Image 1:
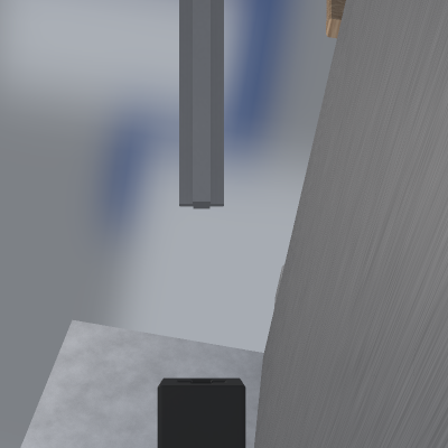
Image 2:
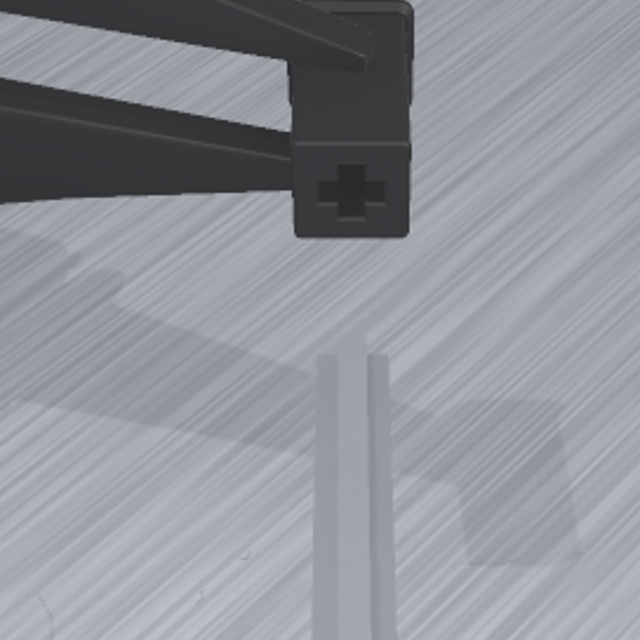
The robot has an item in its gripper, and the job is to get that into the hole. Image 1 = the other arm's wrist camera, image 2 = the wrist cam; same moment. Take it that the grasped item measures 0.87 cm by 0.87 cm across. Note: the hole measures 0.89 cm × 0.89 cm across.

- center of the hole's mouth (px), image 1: (201, 381)
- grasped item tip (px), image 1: (201, 205)
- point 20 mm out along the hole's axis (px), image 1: (201, 278)
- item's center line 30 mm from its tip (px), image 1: (201, 53)
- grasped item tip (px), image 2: (352, 364)
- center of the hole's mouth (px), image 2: (351, 193)
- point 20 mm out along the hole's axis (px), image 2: (351, 287)
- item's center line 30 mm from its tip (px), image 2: (353, 552)
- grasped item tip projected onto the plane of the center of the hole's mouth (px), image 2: (351, 193)
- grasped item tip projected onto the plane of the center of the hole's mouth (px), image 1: (201, 381)
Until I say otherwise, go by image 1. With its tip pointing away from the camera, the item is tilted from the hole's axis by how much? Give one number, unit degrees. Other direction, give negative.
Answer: 0
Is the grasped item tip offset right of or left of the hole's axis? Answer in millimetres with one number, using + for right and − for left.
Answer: 0.0
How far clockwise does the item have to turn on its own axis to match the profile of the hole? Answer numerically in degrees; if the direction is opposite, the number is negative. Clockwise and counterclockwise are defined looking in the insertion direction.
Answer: 0
